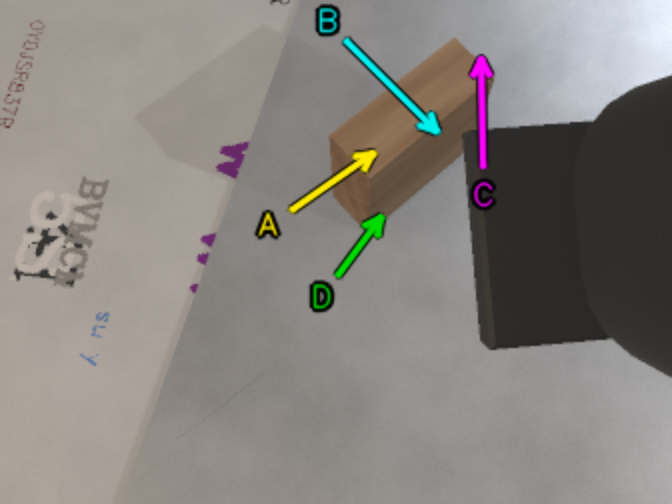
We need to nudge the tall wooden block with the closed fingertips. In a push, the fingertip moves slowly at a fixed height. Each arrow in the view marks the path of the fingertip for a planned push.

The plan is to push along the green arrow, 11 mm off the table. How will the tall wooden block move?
It slides along with almost no turn.
